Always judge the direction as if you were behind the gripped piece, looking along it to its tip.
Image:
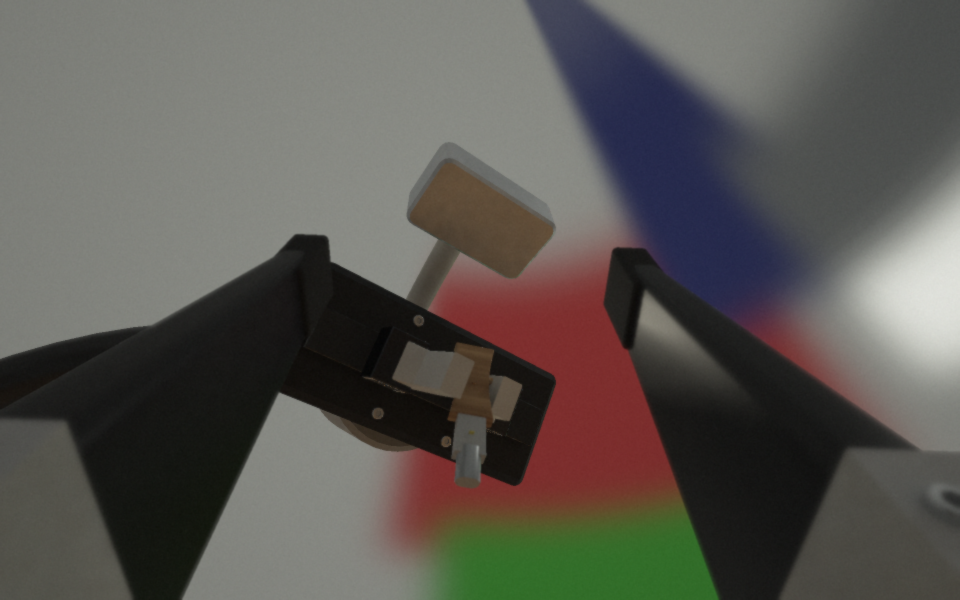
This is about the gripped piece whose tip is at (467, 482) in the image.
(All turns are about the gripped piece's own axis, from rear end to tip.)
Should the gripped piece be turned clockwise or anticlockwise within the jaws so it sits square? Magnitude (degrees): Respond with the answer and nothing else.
21° anticlockwise
